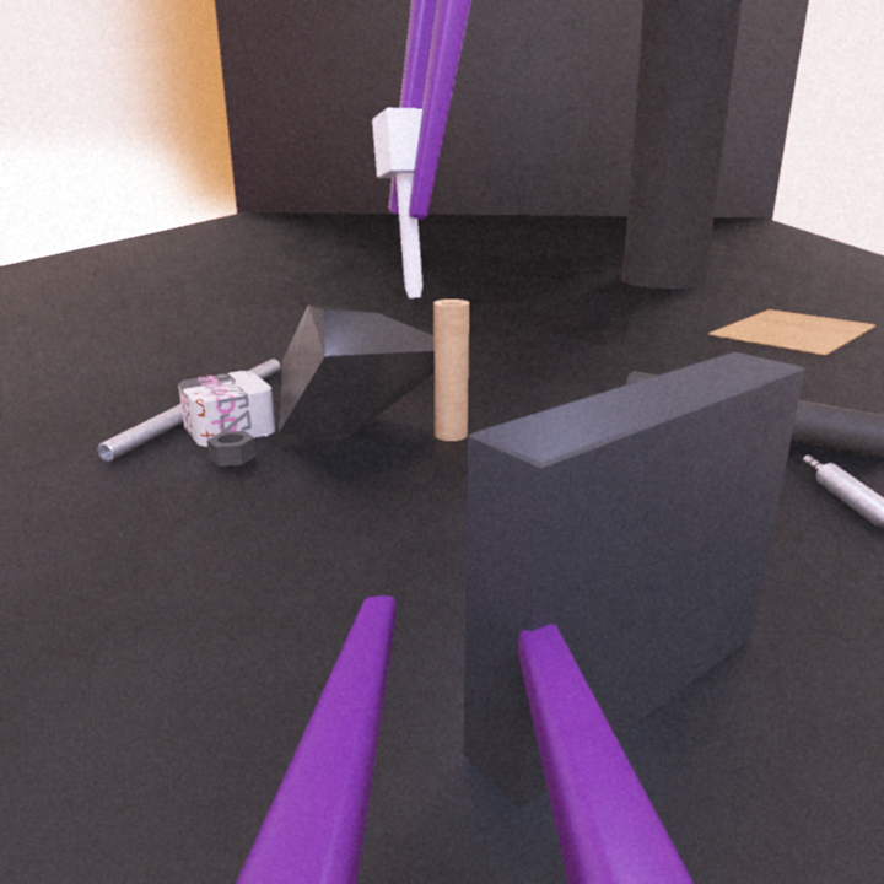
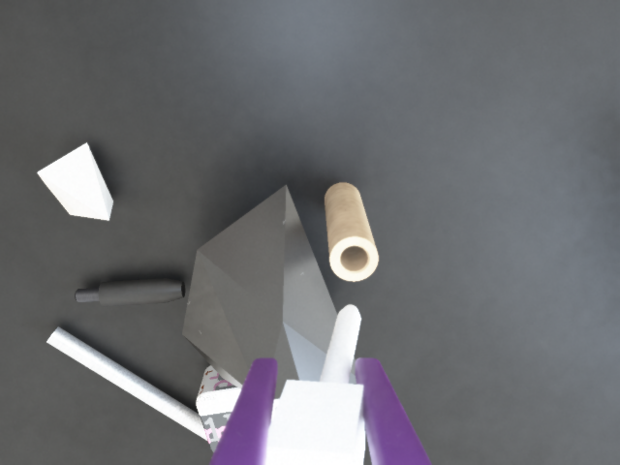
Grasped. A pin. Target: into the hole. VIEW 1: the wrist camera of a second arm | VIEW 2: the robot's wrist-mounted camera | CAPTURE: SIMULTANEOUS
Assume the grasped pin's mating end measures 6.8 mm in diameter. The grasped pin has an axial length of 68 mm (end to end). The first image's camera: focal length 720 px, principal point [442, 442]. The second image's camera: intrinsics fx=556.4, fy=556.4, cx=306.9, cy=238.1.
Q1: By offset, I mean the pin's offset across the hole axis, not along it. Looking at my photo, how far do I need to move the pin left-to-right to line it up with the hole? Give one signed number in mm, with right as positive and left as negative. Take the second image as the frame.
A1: +3.5 mm
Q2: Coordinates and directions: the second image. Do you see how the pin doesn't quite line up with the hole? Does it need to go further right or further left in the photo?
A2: It needs to go further right.
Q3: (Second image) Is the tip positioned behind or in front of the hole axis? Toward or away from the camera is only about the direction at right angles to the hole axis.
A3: behind
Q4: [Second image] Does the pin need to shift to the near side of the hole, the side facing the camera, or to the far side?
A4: near
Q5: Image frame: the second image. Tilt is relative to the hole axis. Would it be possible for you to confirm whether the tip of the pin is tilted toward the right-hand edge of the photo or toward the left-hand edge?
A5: It is tilted toward the right-hand edge.
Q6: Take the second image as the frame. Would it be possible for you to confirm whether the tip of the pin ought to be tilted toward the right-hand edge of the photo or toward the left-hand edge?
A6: It ought to be tilted toward the left-hand edge.
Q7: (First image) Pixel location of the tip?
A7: [414, 297]
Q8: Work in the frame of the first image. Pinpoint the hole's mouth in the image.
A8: [451, 302]
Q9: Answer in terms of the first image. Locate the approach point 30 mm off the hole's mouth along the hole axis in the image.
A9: [451, 226]
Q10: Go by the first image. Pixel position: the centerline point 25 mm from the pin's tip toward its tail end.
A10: [409, 232]
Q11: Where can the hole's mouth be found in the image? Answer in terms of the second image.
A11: [354, 259]
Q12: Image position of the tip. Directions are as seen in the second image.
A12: [350, 311]
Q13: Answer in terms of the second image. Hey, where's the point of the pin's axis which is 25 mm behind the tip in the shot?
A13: [339, 358]
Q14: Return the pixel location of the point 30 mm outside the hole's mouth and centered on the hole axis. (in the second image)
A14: [363, 308]
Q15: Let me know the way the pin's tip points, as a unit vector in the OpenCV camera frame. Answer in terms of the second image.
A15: [0.19, -0.37, 0.91]
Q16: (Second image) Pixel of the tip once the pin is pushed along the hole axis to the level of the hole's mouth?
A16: [349, 306]
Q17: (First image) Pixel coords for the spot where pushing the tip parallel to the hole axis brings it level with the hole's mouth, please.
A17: [414, 305]
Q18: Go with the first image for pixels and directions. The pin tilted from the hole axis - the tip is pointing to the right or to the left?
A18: right
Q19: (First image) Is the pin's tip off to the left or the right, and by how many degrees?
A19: The right, 4°
